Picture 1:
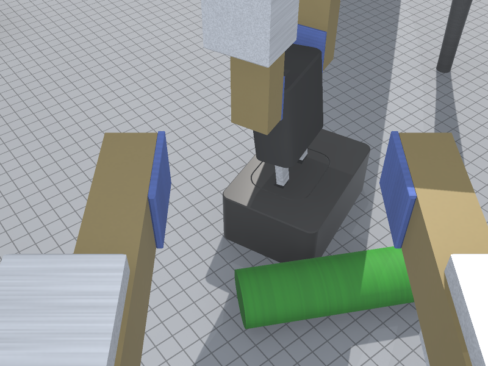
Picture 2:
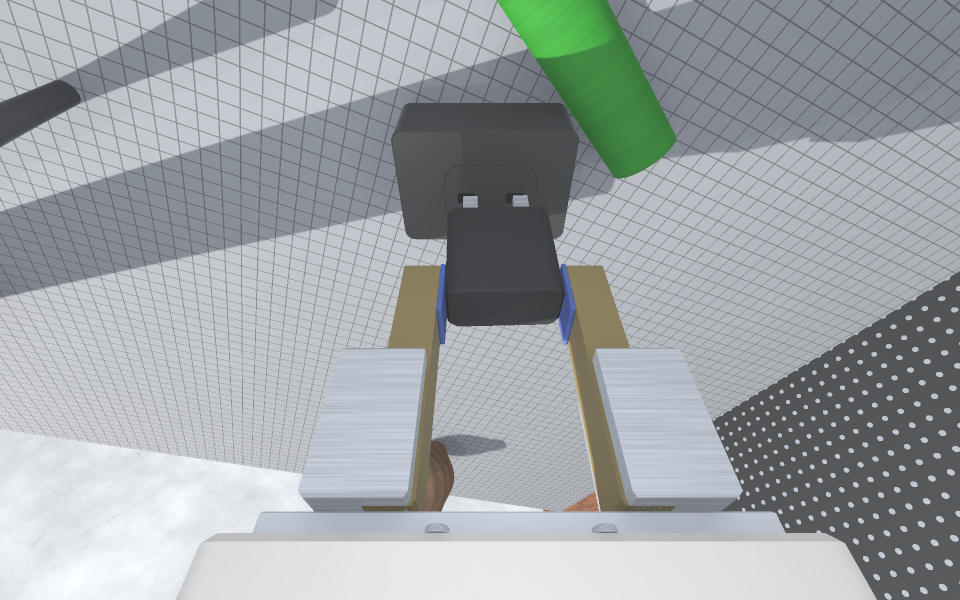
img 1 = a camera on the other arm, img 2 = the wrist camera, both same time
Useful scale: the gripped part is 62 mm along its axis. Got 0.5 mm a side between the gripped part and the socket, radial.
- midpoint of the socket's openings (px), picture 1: (291, 169)
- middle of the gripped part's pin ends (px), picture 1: (292, 169)
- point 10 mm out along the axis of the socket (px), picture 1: (292, 155)
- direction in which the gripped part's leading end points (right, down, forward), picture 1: [0.11, 0.74, 0.66]
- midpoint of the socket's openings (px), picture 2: (490, 198)
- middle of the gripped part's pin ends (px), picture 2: (494, 198)
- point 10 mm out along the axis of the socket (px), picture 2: (490, 210)
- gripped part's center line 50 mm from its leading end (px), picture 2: (502, 283)
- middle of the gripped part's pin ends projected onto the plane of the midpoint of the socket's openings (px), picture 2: (494, 195)
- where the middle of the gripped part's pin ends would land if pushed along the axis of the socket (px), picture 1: (292, 173)
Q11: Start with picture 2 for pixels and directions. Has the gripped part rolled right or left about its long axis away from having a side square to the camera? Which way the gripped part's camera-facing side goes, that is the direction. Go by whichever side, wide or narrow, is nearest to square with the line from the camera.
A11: right
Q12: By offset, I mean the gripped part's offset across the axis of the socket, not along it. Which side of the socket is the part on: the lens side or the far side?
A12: the lens side
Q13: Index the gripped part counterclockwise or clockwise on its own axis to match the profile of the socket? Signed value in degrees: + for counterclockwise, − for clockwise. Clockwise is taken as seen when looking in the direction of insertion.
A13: 0.0
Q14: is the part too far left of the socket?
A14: no
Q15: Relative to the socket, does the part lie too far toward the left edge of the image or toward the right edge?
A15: It lies too far toward the right edge.
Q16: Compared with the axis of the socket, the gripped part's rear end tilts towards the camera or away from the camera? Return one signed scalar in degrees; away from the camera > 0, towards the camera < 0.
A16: +6.4
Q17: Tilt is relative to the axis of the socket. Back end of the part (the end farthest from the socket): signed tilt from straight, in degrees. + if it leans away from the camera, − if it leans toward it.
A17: 6.4°
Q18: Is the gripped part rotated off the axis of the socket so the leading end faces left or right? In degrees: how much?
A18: left, 1.3°
